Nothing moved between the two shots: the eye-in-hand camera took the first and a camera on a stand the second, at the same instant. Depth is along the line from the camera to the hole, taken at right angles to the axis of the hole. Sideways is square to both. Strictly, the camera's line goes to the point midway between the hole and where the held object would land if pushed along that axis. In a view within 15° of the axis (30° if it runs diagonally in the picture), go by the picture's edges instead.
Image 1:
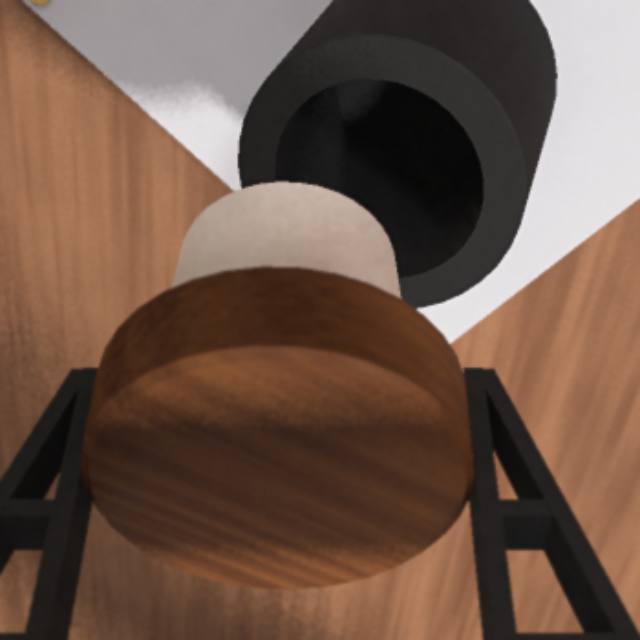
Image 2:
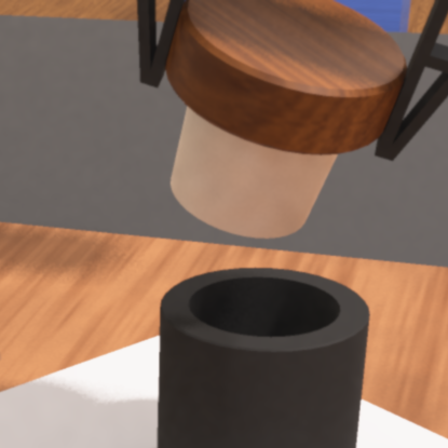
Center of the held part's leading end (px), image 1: (288, 270)
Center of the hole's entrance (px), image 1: (377, 184)
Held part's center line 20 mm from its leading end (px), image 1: (283, 376)
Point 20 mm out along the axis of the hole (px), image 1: (343, 248)
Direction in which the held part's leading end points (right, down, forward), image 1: [0.00, -0.76, 0.64]
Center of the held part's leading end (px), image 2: (238, 197)
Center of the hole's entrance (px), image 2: (263, 305)
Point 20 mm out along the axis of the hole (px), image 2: (269, 219)
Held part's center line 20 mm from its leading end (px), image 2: (267, 113)
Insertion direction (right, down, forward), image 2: [0.03, 0.88, 0.47]
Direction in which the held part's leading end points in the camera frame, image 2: [-0.18, 0.73, 0.66]
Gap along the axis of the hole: 25.2 mm
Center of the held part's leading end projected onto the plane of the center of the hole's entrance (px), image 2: (233, 306)
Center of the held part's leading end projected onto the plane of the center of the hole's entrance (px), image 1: (336, 189)
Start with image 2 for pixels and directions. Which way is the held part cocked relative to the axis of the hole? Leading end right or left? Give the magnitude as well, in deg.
Left, 14°
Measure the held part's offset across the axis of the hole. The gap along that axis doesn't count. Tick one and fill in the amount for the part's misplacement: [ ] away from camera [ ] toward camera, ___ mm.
Toward camera, 1.2 mm
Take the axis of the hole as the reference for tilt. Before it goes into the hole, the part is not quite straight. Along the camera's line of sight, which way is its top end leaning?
Toward the camera
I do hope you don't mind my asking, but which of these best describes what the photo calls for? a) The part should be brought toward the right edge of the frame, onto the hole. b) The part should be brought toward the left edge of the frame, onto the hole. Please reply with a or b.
a
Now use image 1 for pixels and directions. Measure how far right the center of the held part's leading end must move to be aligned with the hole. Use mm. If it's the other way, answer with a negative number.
5.1
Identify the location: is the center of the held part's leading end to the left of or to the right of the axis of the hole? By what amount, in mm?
Left, 5.1 mm
